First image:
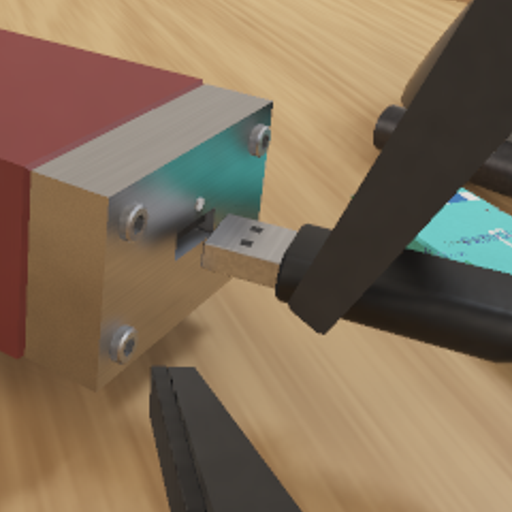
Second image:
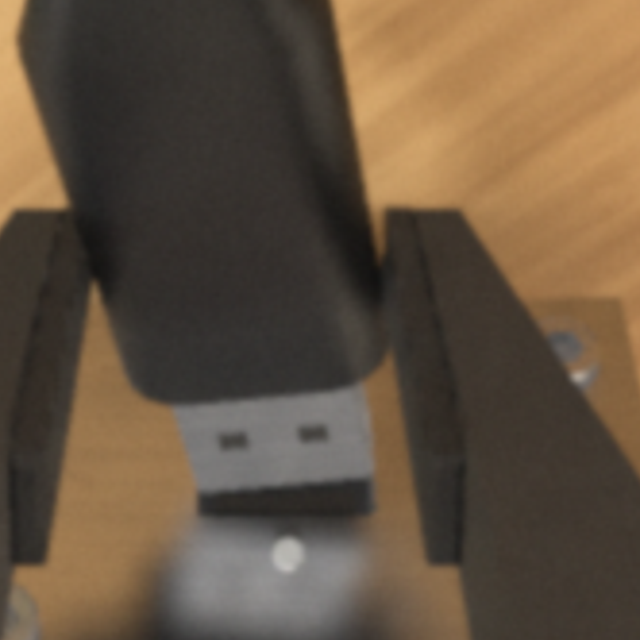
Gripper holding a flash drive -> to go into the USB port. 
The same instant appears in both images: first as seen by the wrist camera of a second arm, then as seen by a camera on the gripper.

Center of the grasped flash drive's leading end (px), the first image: (214, 239)
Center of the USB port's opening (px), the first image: (195, 233)
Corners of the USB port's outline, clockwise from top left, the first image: (176, 233), (215, 206), (212, 233), (174, 262)
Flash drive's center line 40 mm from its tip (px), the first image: (490, 313)
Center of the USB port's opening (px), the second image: (285, 483)
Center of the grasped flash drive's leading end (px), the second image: (285, 455)
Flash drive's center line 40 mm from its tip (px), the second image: (178, 40)
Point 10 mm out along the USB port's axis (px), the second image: (288, 397)
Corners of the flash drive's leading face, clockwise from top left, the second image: (199, 434), (370, 418), (374, 478), (198, 494)
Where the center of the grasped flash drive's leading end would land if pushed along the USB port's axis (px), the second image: (284, 483)
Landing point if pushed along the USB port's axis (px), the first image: (195, 233)

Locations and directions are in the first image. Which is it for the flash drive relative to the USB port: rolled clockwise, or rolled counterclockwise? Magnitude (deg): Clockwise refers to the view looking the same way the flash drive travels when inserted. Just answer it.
Clockwise, 1°

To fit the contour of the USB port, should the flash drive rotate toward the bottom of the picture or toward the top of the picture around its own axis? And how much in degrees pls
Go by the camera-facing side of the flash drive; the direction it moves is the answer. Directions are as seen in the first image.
Down, 1°

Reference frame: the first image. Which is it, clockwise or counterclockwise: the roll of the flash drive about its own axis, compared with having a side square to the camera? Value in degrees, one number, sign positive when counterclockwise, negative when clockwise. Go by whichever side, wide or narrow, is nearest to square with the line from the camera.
28

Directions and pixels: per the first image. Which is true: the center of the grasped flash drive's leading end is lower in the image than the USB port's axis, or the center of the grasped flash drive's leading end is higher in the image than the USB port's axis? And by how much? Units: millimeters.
Higher, 0.1 mm

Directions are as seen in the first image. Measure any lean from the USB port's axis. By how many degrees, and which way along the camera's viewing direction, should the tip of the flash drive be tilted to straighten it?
8° away from the camera

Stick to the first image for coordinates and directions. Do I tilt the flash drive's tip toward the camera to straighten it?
No.

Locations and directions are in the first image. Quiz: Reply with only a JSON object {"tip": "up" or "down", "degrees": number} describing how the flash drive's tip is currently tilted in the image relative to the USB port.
{"tip": "down", "degrees": 4}

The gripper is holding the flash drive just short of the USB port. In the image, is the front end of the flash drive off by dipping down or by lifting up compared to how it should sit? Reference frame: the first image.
down

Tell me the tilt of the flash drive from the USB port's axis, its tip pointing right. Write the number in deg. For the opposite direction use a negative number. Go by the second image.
9

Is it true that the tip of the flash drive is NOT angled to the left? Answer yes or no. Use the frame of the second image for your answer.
yes
